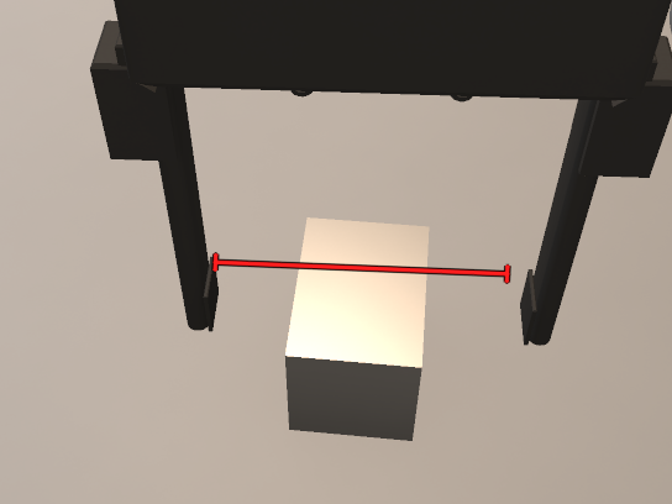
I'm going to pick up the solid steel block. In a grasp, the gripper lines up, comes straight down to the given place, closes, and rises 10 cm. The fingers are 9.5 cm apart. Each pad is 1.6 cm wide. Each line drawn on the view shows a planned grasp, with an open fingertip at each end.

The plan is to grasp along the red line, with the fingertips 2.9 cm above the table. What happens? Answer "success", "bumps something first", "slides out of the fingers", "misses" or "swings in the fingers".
success
